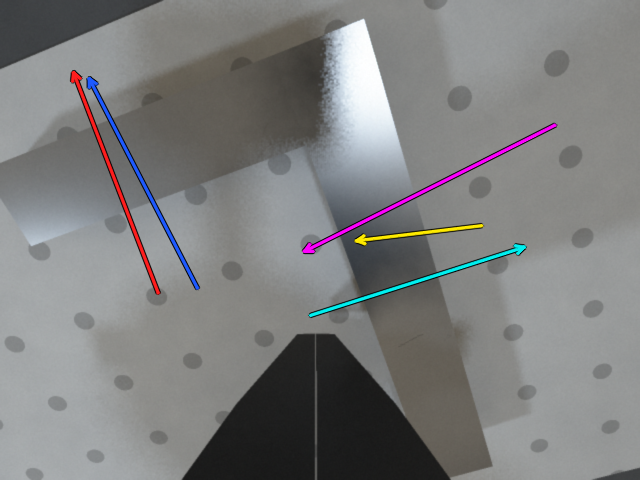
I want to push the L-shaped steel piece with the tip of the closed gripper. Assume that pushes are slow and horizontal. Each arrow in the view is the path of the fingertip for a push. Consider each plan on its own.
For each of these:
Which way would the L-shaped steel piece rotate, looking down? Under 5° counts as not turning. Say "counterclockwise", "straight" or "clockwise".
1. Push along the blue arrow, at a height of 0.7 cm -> clockwise
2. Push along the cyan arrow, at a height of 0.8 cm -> counterclockwise
